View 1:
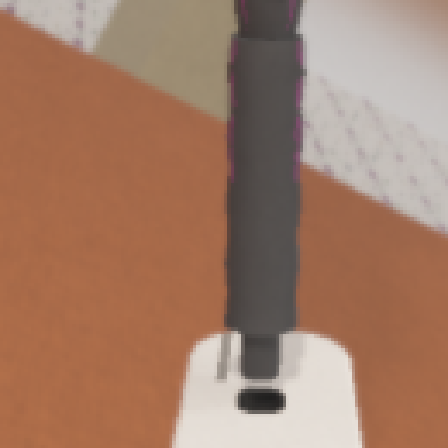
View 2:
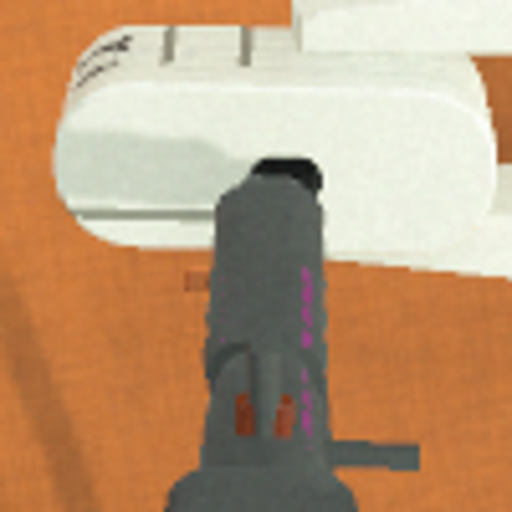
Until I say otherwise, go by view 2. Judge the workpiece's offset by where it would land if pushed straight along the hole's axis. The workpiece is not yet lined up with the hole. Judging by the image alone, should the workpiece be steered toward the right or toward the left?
Toward the right
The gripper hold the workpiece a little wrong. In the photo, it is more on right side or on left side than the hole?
Left side
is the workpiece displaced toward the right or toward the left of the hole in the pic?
toward the left
